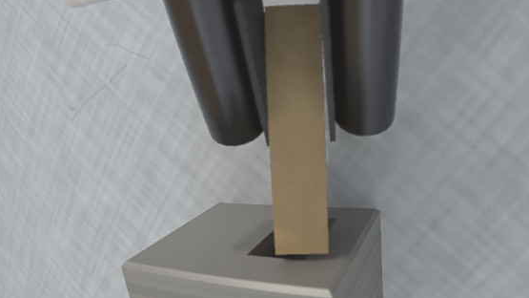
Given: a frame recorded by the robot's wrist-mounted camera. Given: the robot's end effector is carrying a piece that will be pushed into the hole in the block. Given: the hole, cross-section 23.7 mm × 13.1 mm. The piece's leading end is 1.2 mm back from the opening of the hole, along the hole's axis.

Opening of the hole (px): (295, 235)
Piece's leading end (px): (304, 237)
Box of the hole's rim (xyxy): [246, 215, 337, 260]
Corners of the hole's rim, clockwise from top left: (246, 255), (288, 215), (337, 218), (304, 260)
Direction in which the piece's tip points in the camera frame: [0.03, 0.99, 0.14]
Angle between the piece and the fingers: 44°
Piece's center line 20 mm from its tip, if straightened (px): (295, 146)
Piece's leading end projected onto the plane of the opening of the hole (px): (305, 242)

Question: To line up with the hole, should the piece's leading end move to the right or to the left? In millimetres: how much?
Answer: 2 mm left

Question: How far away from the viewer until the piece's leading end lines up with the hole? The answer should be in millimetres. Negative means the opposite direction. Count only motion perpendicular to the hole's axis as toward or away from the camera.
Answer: 5

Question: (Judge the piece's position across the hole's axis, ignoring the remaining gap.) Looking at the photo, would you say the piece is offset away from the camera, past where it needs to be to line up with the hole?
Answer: No

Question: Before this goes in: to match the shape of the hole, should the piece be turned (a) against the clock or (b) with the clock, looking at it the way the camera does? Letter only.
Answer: b

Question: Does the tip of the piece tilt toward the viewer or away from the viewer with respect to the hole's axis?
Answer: Toward

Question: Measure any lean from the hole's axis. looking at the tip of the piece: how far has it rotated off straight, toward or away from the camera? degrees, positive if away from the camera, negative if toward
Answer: -5°
